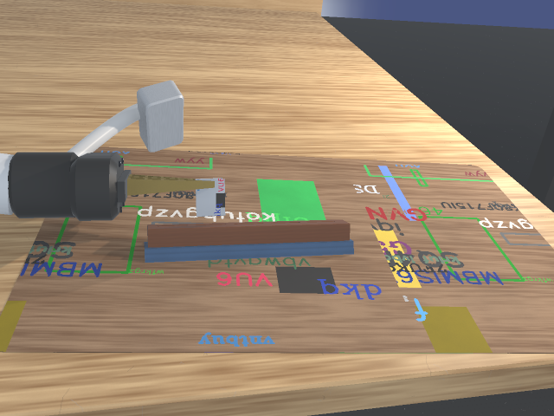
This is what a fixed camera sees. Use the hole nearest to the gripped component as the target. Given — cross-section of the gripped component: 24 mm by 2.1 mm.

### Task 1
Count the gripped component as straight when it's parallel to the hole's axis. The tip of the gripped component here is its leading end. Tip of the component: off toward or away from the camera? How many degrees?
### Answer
Away, 7.4°
